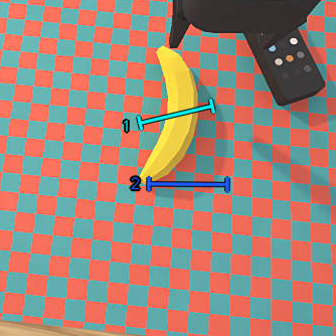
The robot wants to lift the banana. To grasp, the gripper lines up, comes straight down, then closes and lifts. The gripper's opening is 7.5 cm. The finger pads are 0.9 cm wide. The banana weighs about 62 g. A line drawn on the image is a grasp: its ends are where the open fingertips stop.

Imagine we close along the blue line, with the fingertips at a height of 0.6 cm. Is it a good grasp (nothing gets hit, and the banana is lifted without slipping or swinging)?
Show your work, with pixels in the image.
Open fingertips: (148, 183) and (227, 184)
Way in: a finger hits the banana at (149, 178).
Answer: No.
